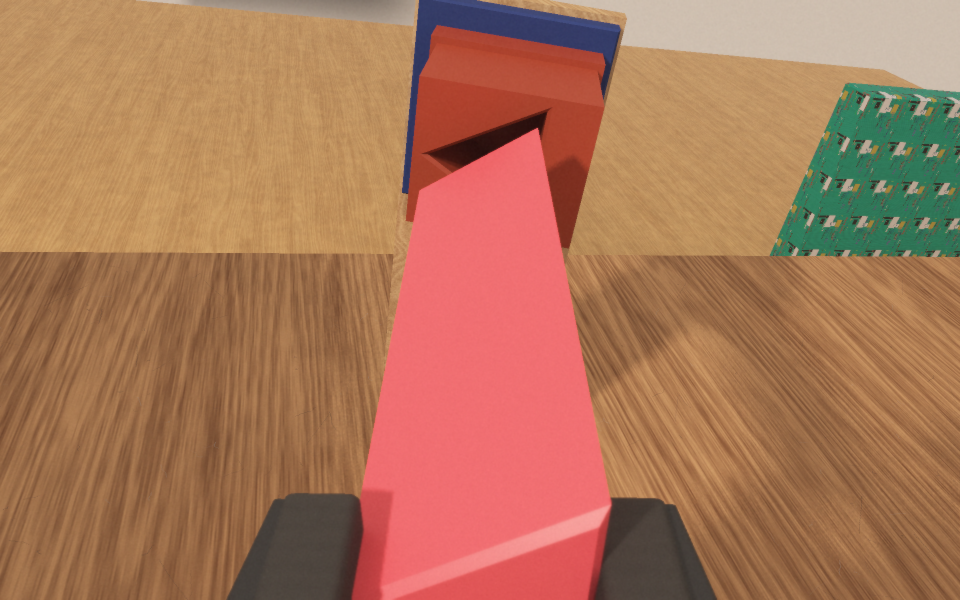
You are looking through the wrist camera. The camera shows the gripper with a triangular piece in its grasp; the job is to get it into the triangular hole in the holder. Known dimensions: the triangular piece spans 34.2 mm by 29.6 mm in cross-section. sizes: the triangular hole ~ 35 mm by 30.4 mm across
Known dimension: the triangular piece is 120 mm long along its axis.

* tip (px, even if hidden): (495,189)
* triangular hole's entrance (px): (499,167)
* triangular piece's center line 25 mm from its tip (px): (497,233)
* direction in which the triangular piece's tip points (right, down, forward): [0.01, -0.54, 0.84]
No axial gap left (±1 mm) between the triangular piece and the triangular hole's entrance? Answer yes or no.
no
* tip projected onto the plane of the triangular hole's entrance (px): (499,167)
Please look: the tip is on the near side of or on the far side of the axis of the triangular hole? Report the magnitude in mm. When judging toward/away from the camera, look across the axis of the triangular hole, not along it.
0.0 mm
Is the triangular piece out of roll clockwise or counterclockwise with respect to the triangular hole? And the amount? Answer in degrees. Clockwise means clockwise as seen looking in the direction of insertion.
8 degrees counterclockwise
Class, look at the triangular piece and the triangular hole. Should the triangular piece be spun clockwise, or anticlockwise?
clockwise
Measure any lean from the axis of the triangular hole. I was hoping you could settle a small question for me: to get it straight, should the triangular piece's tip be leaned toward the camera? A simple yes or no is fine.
Yes
